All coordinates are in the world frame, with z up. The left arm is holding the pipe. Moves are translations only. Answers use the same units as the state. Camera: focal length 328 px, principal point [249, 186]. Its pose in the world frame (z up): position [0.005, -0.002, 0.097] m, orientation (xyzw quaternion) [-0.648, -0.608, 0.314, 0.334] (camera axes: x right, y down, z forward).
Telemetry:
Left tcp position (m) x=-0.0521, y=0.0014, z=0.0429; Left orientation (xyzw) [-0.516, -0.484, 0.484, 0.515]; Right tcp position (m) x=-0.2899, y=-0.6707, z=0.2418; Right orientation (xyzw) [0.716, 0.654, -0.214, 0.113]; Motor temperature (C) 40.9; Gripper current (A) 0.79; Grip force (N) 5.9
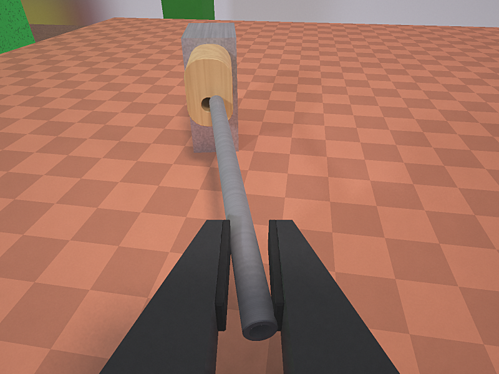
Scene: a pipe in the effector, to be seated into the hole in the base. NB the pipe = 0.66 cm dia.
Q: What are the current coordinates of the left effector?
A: x=-0.0521, y=0.0014, z=0.0429
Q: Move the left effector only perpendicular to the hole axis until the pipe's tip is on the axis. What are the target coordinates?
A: x=-0.0521, y=-0.0022, z=0.0416
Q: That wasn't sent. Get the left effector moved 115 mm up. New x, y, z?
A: x=-0.0521, y=0.0014, z=0.1579
